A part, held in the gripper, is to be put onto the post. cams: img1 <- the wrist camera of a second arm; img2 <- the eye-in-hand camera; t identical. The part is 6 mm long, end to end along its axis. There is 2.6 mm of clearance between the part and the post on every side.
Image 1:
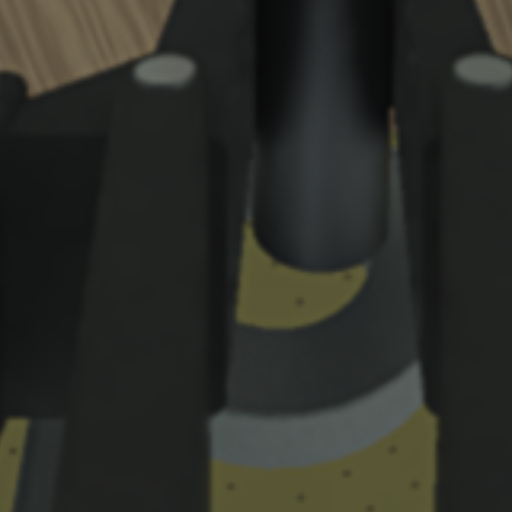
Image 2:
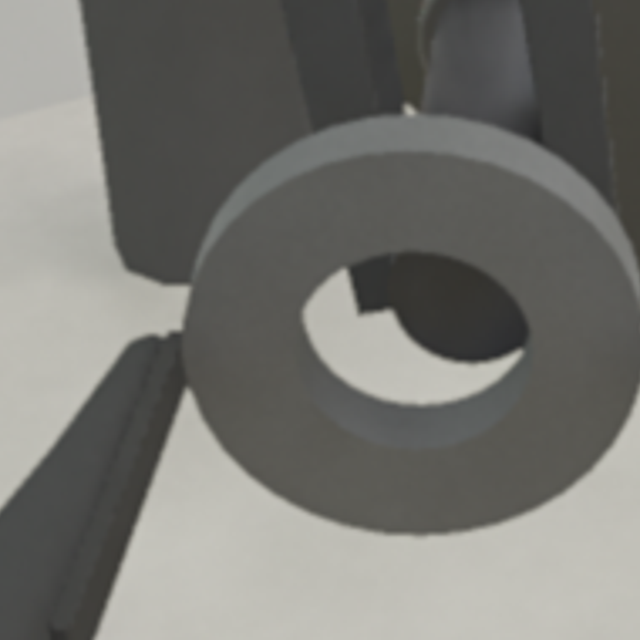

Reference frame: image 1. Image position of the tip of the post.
[320, 222]

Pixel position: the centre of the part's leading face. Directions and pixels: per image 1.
[277, 245]

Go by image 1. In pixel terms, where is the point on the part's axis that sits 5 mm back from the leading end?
[276, 283]

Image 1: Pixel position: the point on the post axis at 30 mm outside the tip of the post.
[313, 475]

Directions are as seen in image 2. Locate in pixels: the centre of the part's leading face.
[418, 309]

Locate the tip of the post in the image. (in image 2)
[471, 290]

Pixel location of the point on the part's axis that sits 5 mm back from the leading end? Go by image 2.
[415, 344]

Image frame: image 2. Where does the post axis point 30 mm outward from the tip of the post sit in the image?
[451, 488]

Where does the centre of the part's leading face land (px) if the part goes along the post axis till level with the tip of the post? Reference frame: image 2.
[420, 295]

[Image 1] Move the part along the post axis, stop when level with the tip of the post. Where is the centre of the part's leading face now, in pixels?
[278, 223]

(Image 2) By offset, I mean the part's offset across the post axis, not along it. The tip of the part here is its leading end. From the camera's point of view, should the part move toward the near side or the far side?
Toward the near side.

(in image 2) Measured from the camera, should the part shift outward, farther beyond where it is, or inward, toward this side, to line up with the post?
Inward

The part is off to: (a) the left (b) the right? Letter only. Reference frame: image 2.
a

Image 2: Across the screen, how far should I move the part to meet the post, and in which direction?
4.3 mm to the right

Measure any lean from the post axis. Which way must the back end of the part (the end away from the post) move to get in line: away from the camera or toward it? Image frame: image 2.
Toward it

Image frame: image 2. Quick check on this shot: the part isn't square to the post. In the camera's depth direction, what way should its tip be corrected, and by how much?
Away from the camera, 7°
